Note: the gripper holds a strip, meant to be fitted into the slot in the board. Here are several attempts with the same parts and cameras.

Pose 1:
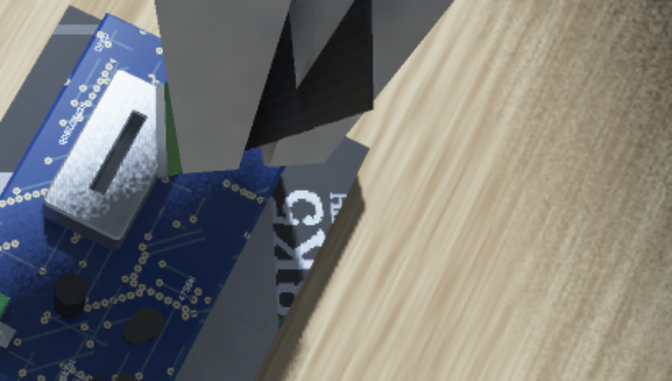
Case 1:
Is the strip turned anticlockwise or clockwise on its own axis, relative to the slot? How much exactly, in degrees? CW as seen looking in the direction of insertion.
anticlockwise, 33°
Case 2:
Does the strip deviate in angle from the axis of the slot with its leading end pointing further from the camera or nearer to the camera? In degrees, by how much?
further, 15°
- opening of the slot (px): (118, 151)

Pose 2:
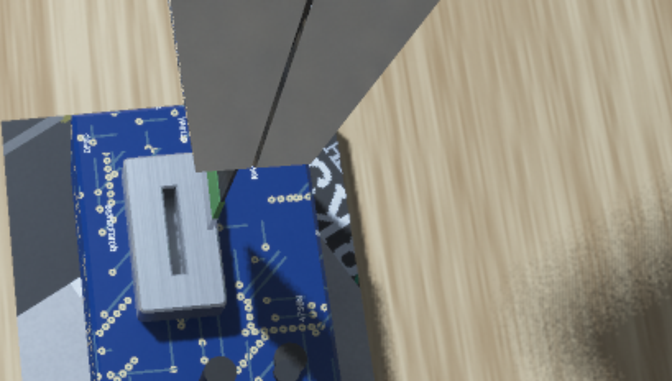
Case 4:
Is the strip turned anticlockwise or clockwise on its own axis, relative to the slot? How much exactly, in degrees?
clockwise, 1°
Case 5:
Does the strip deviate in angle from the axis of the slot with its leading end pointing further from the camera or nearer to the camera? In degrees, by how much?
nearer, 1°
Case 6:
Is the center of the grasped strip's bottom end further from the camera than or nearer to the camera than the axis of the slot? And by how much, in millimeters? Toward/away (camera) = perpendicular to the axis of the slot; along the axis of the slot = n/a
further, 4 mm
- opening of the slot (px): (174, 230)
